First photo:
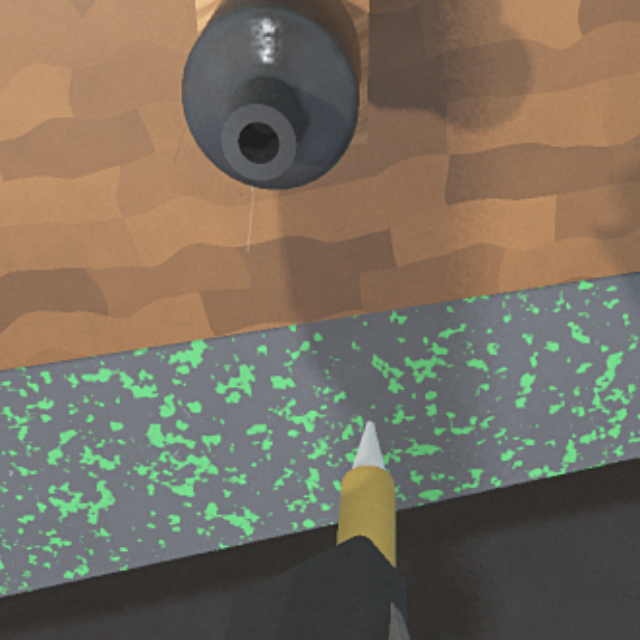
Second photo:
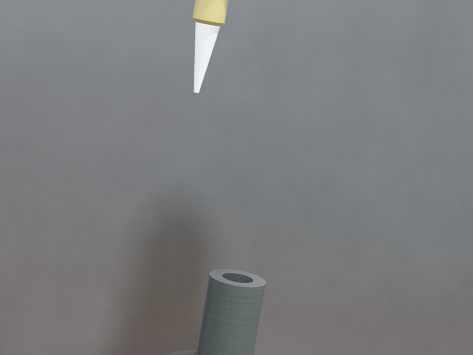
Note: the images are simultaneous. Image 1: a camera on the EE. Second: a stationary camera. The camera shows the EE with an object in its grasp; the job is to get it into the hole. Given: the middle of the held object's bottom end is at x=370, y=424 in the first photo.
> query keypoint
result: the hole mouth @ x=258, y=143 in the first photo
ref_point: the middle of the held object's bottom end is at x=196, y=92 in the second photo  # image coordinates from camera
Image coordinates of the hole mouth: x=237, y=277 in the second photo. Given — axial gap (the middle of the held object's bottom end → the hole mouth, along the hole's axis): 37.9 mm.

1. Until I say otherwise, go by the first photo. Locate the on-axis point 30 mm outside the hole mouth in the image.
x=241, y=203

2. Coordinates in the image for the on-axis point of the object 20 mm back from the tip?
x=367, y=491

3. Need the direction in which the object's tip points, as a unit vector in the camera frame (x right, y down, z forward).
[0.00, -0.59, 0.80]

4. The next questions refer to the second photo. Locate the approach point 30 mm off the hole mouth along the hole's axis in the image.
x=259, y=152

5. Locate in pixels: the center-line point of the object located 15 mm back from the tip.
x=205, y=35

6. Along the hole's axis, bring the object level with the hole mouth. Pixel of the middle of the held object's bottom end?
x=174, y=230

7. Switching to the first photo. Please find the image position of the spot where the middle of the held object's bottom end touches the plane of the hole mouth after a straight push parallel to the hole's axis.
x=370, y=324

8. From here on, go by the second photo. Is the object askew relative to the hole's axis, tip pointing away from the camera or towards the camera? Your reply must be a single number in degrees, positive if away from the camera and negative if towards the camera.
1

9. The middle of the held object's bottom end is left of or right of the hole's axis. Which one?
left

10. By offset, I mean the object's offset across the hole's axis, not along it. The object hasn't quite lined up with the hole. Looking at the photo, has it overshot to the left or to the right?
It has overshot to the left.

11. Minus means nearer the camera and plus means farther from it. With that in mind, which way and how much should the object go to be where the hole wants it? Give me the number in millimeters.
-37.0 mm

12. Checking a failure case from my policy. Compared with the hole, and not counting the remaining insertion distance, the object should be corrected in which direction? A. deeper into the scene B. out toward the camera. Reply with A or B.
B

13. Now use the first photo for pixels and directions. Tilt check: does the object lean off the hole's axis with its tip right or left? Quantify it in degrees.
right, 1°
